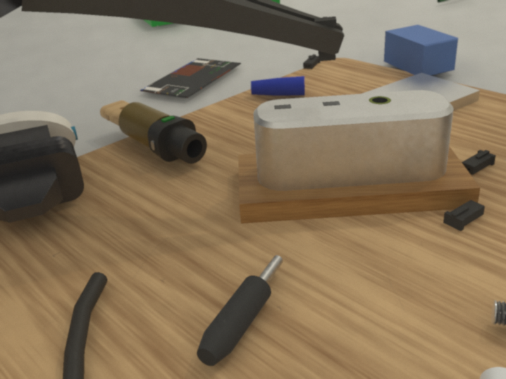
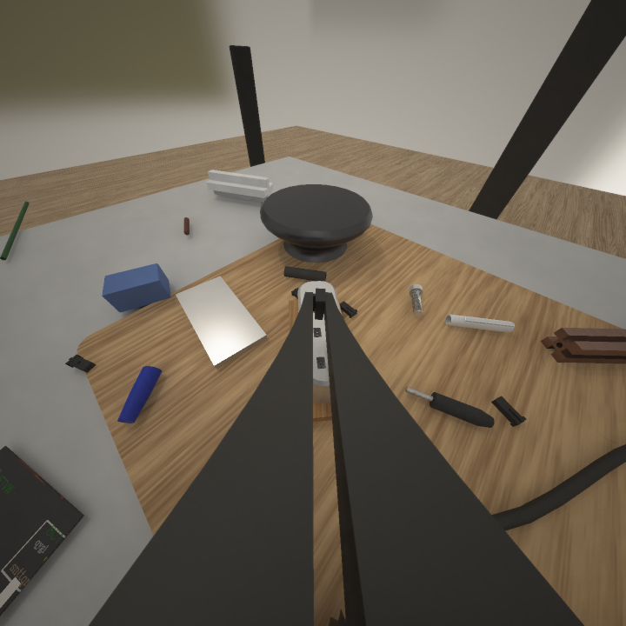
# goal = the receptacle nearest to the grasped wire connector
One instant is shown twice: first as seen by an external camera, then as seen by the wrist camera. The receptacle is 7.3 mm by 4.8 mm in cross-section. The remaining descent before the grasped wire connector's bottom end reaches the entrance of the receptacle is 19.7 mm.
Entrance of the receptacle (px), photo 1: (331, 103)
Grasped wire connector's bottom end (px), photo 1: (327, 59)
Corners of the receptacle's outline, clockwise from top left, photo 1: (322, 102), (338, 100), (340, 105), (323, 106)
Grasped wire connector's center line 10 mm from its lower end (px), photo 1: (326, 35)
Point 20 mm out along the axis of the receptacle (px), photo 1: (331, 58)
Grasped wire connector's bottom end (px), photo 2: (318, 314)
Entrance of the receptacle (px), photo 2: (317, 332)
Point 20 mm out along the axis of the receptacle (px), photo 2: (318, 312)
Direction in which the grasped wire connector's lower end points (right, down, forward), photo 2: [-0.03, 0.60, 0.80]
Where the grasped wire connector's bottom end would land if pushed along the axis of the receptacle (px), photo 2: (317, 334)
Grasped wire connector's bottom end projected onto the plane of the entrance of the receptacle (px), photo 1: (326, 103)

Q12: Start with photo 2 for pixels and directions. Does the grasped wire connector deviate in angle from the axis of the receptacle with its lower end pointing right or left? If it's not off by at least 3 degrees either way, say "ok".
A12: ok

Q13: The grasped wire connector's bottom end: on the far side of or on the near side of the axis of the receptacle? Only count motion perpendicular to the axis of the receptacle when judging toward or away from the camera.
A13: Near side

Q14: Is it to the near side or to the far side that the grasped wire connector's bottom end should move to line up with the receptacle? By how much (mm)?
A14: 1.8 mm to the far side

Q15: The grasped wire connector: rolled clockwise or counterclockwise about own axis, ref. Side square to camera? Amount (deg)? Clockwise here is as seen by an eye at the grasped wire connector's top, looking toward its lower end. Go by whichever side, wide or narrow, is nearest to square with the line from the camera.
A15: 4.6 degrees counterclockwise
